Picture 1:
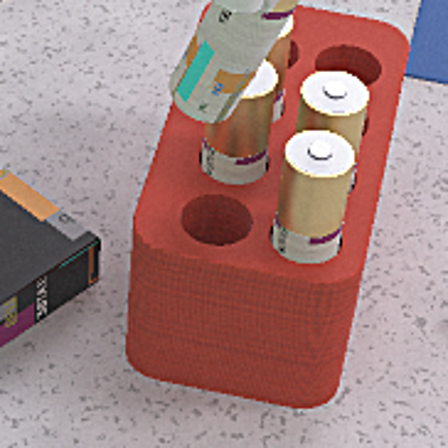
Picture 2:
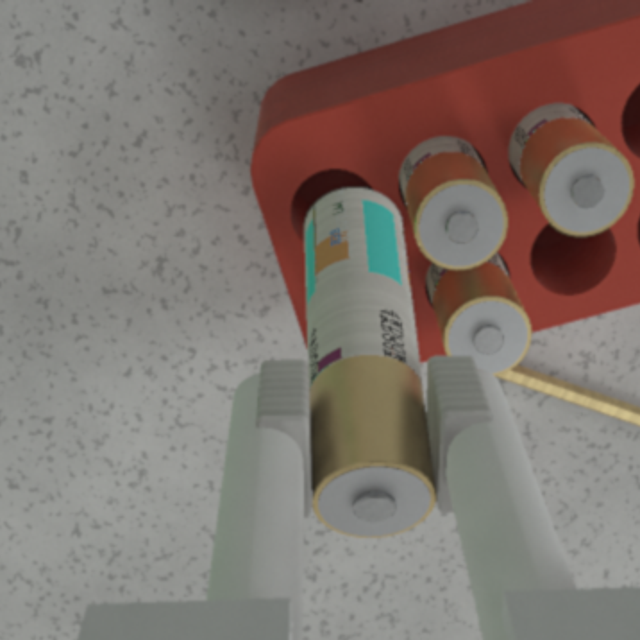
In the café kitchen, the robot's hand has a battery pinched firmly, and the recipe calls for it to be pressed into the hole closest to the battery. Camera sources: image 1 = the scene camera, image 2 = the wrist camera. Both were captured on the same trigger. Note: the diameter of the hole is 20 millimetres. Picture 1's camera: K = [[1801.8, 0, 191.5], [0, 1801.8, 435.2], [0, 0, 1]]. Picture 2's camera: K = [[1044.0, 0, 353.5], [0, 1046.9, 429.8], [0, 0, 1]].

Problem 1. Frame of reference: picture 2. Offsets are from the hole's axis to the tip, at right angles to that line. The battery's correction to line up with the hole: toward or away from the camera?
Away
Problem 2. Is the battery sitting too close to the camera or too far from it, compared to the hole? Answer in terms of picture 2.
Too close
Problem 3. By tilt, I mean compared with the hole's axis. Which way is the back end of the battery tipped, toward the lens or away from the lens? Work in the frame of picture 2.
Away from the lens
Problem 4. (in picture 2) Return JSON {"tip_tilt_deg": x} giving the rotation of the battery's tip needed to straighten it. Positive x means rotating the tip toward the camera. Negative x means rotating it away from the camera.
{"tip_tilt_deg": -19}
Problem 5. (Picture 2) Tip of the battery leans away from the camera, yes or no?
No
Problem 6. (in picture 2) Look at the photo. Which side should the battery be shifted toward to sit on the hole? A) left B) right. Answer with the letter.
A
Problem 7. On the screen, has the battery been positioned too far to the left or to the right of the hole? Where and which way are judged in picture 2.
It has been positioned too far to the right.
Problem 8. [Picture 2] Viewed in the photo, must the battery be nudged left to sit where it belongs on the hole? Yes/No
Yes
